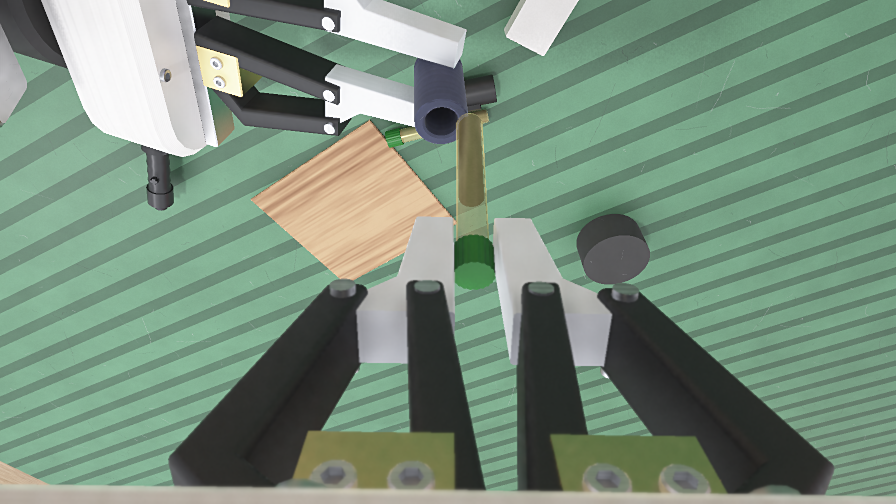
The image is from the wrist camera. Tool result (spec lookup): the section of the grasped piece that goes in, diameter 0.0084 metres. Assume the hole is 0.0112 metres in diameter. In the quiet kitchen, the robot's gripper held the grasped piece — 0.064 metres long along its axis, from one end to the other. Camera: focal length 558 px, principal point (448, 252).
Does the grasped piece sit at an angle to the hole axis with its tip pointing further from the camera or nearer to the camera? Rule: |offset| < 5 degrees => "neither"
neither
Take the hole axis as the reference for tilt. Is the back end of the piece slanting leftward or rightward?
It slants leftward.
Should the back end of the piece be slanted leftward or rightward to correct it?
It should be slanted rightward.
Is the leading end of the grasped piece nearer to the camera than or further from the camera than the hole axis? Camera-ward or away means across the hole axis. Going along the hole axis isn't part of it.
nearer
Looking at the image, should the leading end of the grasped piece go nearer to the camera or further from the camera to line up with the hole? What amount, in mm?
further, 1.6 mm
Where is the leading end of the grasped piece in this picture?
(469, 123)
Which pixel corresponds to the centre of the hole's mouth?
(441, 122)
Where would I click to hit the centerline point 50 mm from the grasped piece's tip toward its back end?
(472, 235)
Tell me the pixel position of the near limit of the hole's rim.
(440, 108)
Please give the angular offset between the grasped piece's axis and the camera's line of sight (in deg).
34 degrees
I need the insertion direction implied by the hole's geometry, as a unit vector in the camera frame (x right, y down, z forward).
[-0.05, -0.75, 0.66]
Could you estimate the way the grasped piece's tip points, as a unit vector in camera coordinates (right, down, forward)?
[0.01, -0.74, 0.68]
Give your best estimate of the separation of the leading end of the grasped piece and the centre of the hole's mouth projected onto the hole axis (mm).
3.8 mm
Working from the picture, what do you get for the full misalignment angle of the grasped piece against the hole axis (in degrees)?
3 degrees
